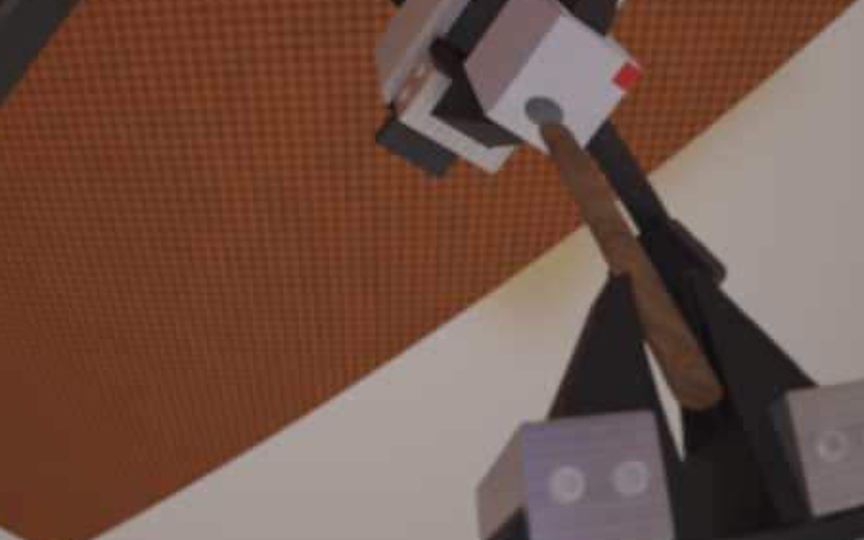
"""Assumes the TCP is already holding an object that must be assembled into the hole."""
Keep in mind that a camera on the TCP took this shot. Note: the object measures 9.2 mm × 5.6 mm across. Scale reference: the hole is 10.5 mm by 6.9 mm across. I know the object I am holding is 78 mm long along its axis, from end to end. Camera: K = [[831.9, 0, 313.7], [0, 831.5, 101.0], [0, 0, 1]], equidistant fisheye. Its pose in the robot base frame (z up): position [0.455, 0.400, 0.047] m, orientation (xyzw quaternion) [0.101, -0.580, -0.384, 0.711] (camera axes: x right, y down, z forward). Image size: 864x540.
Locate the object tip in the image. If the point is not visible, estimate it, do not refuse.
(556, 135)
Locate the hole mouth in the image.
(544, 112)
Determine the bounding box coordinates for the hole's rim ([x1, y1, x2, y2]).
[524, 96, 564, 129]
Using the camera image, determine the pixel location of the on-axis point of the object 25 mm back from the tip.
(591, 195)
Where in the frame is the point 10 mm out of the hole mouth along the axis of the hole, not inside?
(556, 132)
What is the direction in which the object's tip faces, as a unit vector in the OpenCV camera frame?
[0.00, -0.40, 0.92]
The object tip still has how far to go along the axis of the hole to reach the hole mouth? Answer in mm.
11.6 mm
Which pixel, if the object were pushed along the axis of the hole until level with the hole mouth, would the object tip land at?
(543, 112)
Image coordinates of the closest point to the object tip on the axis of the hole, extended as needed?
(558, 135)
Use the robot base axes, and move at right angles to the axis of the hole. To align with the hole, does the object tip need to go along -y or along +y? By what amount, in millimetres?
0.1 mm -y
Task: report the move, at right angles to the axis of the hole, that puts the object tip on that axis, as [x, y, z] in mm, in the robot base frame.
[0.0, -0.1, 0.2]
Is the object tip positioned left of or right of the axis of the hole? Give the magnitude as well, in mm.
0.3 mm left
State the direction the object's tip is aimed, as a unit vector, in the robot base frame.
[-1.00, 0.00, 0.05]
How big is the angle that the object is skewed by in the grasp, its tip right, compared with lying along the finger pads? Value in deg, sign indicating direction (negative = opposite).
0
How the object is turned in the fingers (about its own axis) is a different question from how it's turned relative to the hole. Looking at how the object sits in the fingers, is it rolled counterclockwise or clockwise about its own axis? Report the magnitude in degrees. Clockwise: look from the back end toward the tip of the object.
32 degrees clockwise
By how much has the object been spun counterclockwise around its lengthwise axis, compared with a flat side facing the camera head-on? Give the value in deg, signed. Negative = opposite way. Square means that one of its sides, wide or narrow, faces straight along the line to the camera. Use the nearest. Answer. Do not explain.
24
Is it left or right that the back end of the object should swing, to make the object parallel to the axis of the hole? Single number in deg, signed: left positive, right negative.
0
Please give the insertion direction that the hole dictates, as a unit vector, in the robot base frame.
[-1.00, 0.00, 0.04]
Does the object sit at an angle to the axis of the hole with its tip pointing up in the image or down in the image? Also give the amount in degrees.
0 degrees
